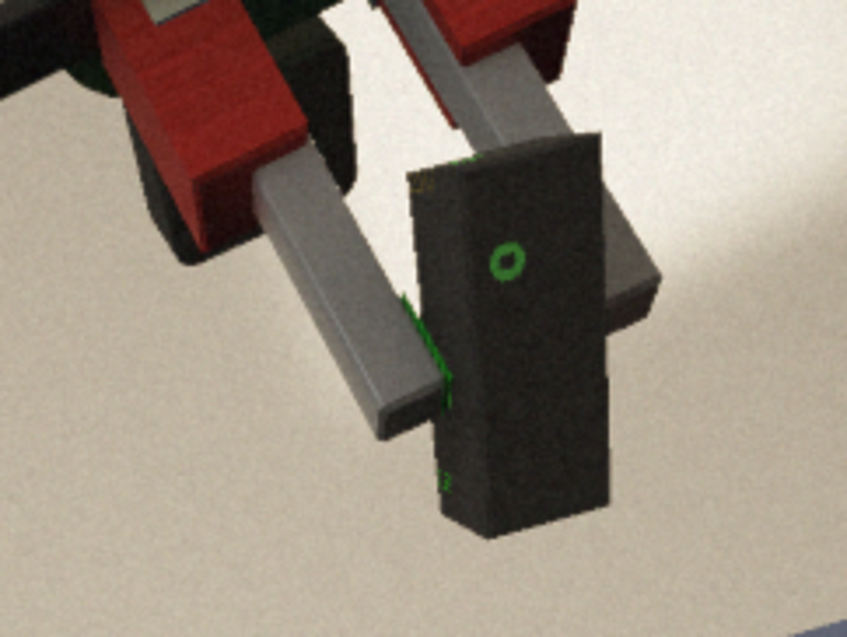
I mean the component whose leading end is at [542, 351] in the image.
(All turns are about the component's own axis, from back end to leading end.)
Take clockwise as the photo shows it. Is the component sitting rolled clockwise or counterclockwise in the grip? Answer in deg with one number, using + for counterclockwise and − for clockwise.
-10
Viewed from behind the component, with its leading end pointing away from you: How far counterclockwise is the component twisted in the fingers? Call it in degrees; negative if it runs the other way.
10
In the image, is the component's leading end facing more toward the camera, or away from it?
toward
